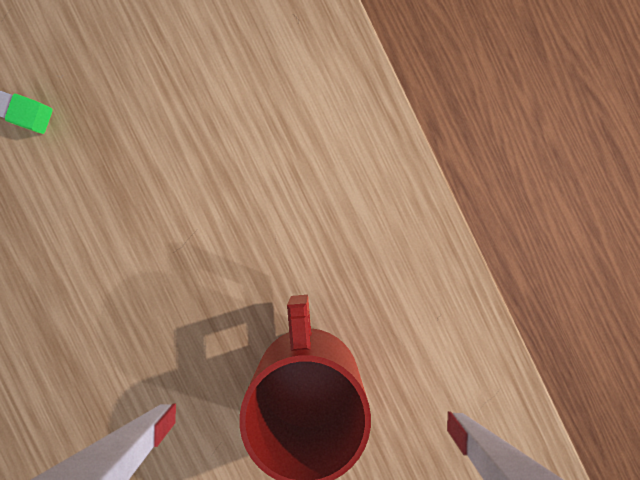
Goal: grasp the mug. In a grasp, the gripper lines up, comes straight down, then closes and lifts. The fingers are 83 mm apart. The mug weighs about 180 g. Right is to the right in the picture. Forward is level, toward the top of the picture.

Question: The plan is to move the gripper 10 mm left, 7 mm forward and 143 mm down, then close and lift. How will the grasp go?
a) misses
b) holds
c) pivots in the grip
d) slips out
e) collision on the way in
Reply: b

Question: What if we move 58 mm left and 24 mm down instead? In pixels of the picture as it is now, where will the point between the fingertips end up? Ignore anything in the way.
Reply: [149, 390]

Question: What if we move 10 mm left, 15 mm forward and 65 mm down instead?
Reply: [291, 326]

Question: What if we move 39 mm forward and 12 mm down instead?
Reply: [312, 285]

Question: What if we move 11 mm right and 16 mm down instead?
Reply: [343, 397]

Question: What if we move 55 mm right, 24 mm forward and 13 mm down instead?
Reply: [475, 330]

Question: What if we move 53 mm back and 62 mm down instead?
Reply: [313, 478]
